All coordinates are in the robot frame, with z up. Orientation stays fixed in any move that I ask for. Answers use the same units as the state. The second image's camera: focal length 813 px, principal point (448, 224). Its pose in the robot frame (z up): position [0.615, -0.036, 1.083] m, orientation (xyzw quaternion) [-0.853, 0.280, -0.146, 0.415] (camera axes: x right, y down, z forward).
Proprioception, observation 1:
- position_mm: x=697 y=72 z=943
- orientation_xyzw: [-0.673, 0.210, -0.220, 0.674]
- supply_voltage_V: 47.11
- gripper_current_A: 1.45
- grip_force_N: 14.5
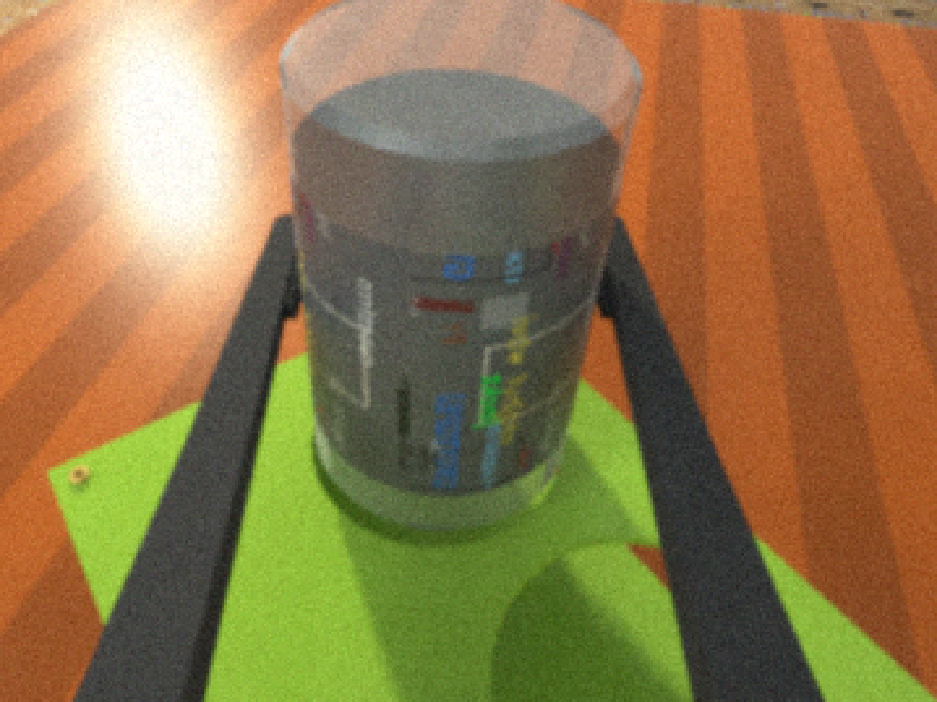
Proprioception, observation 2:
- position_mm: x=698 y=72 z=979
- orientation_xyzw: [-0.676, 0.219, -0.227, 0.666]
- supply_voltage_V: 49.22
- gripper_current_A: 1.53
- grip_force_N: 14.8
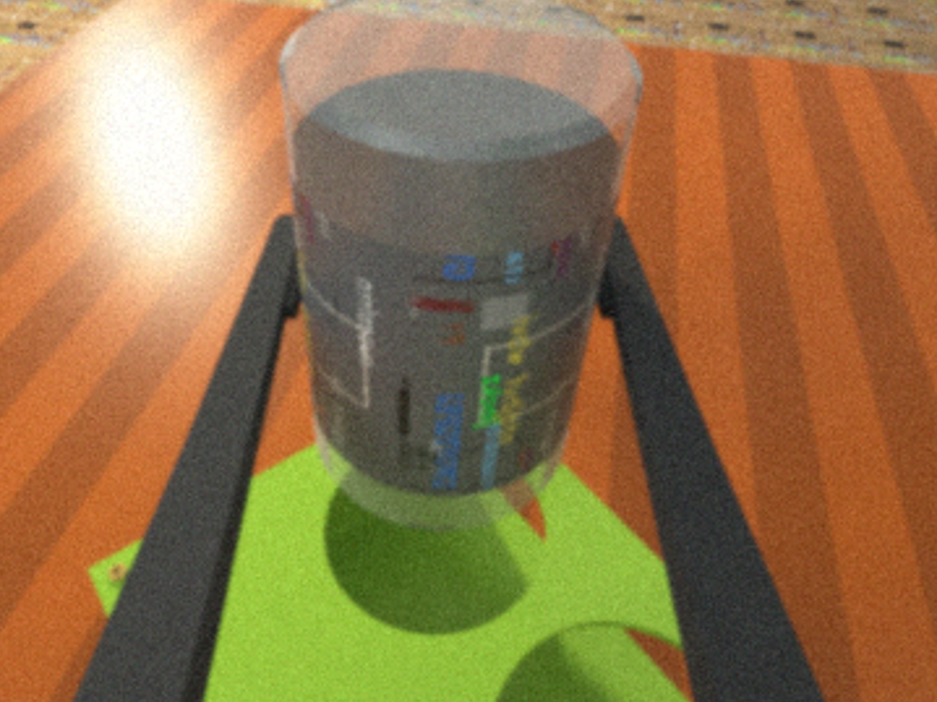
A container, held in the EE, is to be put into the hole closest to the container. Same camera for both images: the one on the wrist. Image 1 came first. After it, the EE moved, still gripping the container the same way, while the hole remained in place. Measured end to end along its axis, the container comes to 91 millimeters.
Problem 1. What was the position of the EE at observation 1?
x=697 y=72 z=943

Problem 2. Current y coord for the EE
72

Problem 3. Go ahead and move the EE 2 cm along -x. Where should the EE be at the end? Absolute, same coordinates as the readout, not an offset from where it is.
x=678 y=72 z=979

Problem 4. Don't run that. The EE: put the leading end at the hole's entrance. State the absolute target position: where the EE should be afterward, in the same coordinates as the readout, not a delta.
x=698 y=73 z=937
